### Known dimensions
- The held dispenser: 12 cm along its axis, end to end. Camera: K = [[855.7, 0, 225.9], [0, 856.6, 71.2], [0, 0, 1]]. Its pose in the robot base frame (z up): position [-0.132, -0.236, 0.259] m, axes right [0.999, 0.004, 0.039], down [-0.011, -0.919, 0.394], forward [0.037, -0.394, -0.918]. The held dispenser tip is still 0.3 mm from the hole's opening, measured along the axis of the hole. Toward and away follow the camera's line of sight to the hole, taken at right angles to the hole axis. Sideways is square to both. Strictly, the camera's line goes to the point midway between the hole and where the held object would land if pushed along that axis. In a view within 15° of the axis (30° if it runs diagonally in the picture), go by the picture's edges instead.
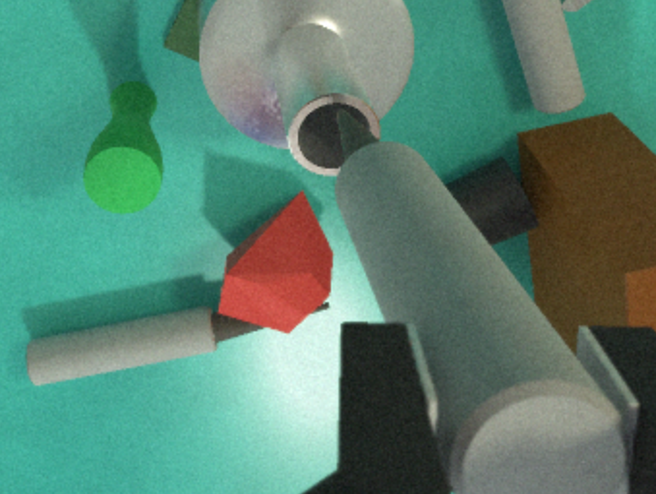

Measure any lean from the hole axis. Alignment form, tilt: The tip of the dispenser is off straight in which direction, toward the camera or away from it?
The tip is off straight by 9.3° away from the camera.
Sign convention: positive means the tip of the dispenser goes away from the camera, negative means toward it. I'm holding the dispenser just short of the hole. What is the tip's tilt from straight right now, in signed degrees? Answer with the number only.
9.3
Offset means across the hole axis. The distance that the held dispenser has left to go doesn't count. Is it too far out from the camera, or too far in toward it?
Too far in toward the camera, 5.2 mm.
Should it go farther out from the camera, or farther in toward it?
Farther out from the camera, 5.2 mm.
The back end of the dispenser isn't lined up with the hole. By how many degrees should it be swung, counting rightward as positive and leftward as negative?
-2.9°
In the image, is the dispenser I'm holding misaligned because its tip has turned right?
No
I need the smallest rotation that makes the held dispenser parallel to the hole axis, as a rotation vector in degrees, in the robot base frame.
[10, 1, 0]
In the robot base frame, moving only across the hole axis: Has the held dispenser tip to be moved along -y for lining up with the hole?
yes
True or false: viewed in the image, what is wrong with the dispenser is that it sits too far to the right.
True
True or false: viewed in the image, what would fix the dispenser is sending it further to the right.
False
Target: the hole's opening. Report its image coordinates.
[334, 136]
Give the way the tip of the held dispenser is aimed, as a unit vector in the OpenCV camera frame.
[-0.03, -0.23, 0.97]
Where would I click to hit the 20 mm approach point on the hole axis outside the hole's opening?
[348, 179]
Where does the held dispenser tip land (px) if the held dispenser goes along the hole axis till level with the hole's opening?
[341, 113]
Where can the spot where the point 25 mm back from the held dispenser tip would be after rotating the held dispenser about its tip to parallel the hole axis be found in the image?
[361, 167]
